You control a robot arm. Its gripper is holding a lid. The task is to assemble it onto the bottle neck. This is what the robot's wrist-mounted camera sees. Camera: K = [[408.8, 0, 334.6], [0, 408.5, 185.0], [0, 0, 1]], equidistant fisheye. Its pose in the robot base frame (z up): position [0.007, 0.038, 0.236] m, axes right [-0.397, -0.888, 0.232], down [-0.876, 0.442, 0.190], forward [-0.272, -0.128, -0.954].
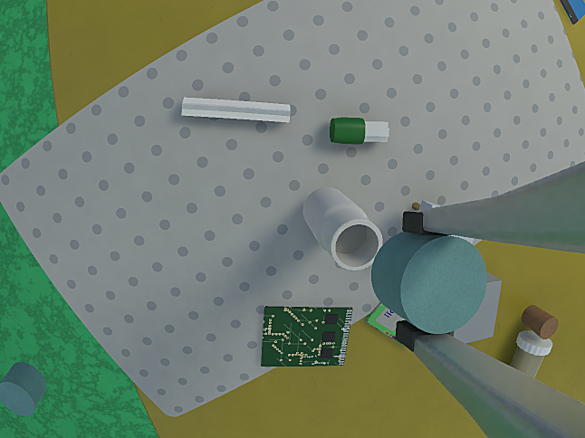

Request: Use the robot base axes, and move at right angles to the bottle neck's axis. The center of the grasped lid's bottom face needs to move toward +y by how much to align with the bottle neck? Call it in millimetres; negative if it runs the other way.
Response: 8.9
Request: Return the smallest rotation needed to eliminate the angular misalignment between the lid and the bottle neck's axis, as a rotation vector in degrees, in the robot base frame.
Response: [-7, -11, 0]
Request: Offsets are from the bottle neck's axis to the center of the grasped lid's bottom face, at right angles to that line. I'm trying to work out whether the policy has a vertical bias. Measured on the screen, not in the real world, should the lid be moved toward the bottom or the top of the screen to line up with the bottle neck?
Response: Bottom
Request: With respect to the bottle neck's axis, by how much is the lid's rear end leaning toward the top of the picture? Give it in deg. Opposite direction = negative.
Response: 13
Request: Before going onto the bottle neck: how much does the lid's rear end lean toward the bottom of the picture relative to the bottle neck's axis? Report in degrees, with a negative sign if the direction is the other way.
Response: -13
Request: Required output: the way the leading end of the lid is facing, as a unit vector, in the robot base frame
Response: [-0.19, 0.11, -0.97]
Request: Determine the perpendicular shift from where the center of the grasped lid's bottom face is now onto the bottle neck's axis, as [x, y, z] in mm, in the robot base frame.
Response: [0.5, 8.9, 0.0]
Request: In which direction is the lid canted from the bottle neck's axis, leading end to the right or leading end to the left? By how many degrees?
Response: 1 degree left
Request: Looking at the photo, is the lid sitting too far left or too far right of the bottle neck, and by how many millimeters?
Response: Too far right, 8.3 mm
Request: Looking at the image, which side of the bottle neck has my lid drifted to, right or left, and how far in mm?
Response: Right, 8.3 mm
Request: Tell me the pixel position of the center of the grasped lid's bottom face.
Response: [410, 272]
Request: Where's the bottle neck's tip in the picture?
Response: [357, 246]
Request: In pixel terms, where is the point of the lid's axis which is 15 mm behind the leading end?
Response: [429, 279]
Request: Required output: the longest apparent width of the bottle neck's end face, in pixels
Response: 53
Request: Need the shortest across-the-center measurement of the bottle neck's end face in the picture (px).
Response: 47
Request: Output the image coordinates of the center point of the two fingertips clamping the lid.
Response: [417, 276]
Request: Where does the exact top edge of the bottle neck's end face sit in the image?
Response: [357, 220]
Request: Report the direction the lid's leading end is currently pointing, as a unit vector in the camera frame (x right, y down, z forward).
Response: [-0.25, 0.03, 0.97]
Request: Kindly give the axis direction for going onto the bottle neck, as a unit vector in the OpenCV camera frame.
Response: [-0.23, -0.19, 0.95]
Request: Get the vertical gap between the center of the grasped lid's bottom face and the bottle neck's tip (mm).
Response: 41.6
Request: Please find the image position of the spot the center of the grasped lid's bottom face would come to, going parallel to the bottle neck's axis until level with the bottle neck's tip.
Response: [374, 238]
